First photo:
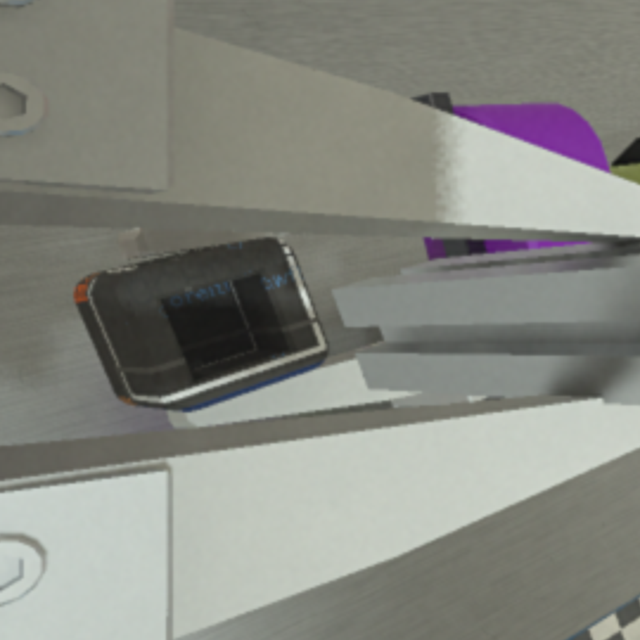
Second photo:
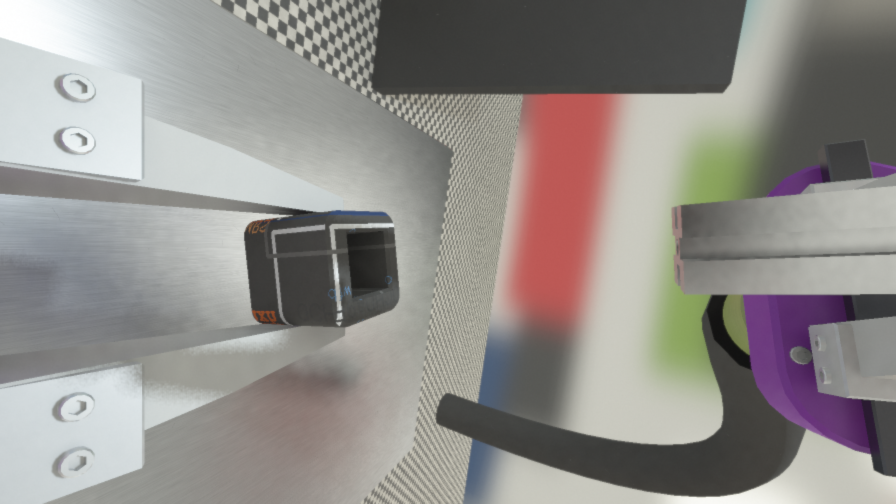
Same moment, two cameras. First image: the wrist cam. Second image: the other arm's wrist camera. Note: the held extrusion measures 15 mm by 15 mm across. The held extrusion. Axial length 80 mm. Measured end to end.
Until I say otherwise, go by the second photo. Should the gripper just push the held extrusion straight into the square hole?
Yes. It's lined up and straight, so slide it straight in.

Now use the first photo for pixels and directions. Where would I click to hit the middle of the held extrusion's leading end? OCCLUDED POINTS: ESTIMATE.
(403, 322)

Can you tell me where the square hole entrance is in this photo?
(229, 325)

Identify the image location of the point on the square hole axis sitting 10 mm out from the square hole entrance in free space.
(250, 325)

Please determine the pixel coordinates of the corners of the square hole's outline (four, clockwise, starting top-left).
(161, 299), (262, 273), (291, 350), (195, 381)

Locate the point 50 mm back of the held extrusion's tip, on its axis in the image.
(610, 316)

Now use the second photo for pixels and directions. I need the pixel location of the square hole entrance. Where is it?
(371, 262)

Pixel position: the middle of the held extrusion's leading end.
(677, 247)

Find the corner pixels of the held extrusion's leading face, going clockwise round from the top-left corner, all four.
(671, 207), (680, 204), (684, 294), (674, 281)

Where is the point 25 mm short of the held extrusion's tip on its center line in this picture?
(863, 238)

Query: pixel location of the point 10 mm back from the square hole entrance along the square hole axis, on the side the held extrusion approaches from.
(404, 260)

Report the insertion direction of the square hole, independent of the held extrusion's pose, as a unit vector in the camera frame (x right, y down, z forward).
[-0.90, 0.05, 0.43]

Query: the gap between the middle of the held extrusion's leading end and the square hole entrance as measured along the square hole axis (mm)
68.8 mm

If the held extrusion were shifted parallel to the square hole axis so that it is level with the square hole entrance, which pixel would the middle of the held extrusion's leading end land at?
(371, 262)

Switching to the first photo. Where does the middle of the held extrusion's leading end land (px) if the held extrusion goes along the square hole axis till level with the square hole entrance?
(228, 326)

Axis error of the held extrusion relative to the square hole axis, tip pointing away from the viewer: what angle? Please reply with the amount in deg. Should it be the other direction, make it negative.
0
